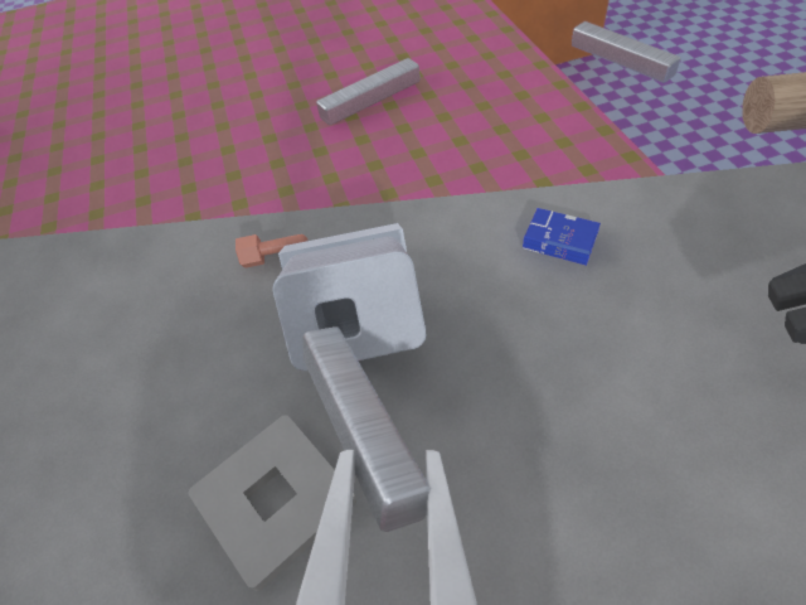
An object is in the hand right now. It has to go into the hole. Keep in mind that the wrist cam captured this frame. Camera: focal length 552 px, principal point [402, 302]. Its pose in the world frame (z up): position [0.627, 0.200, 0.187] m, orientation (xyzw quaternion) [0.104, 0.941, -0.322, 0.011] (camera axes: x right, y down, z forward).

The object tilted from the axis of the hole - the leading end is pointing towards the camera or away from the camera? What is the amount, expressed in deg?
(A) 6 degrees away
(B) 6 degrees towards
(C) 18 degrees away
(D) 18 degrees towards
D
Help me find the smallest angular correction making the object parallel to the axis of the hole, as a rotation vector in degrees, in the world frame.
[23, 9, -12]
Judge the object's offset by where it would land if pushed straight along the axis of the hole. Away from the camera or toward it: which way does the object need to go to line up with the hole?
toward
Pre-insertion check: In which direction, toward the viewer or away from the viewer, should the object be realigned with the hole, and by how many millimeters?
Toward the viewer, 5.1 mm
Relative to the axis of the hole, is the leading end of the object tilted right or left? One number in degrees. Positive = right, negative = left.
-21
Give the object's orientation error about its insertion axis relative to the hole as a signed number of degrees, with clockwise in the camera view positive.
11°
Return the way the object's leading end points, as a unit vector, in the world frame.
[0.26, -0.94, -0.24]
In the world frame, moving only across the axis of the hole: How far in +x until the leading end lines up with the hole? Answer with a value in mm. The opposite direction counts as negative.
-5.8
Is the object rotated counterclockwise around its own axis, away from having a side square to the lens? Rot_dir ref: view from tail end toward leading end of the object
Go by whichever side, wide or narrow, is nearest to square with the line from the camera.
No
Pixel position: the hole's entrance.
[337, 320]
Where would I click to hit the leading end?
[321, 343]
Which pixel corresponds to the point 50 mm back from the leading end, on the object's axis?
[380, 460]
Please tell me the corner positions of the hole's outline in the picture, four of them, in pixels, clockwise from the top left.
[312, 305], [353, 296], [361, 335], [321, 343]
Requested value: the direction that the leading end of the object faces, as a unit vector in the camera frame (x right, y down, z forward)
[-0.41, -0.52, 0.75]
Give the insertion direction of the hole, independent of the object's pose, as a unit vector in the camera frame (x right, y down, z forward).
[-0.10, -0.23, 0.97]
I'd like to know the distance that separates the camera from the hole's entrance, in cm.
18.5 cm
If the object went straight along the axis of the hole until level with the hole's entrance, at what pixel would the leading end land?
[322, 333]
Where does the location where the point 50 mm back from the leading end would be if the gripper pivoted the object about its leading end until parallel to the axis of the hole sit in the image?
[310, 410]
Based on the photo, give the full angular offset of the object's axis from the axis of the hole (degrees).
27 degrees
